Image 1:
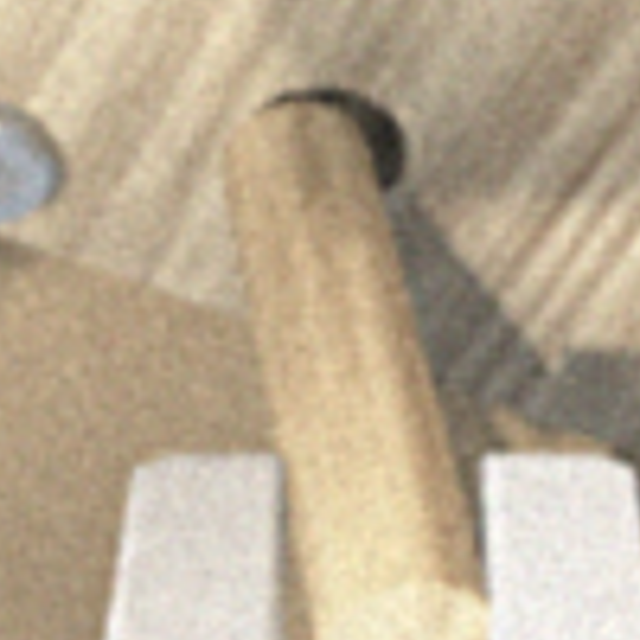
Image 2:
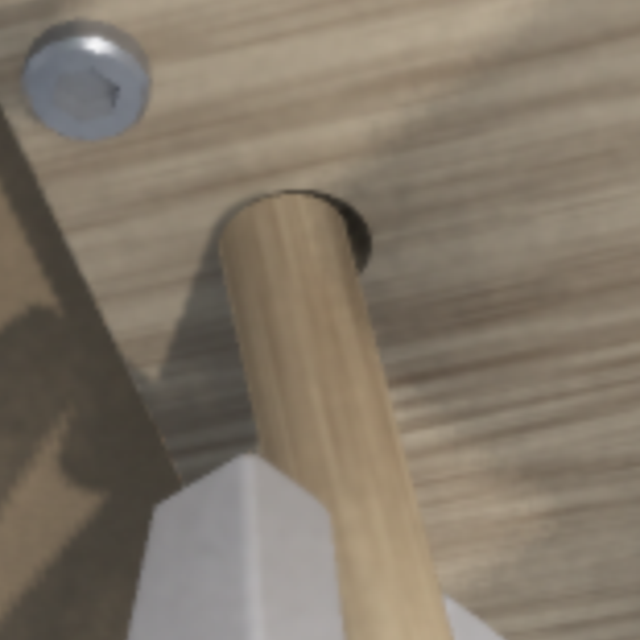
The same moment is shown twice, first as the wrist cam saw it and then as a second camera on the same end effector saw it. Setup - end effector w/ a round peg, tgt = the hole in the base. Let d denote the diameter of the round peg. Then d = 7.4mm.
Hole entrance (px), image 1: [324, 151]
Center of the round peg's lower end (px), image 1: [293, 162]
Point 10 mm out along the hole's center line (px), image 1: [318, 292]
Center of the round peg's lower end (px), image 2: [282, 240]
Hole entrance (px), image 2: [299, 245]
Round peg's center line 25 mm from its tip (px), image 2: [367, 595]
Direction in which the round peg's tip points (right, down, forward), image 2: [-0.19, -0.78, 0.60]
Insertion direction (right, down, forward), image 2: [-0.01, -0.73, 0.69]
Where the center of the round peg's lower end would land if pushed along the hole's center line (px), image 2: [282, 230]
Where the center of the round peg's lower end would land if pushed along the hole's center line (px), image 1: [294, 150]

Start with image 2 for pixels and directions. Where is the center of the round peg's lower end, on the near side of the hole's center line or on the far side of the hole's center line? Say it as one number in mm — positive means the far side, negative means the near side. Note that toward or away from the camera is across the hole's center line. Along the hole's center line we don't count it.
-1.1

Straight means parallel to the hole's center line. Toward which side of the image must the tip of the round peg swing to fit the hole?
Right

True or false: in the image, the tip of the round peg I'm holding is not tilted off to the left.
False

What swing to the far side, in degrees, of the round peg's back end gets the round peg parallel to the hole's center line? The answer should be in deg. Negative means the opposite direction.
-5

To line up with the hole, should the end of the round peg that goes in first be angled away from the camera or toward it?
away

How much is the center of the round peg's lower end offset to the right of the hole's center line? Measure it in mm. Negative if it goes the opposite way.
-1.0

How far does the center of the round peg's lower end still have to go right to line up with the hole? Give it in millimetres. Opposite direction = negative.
+1.0
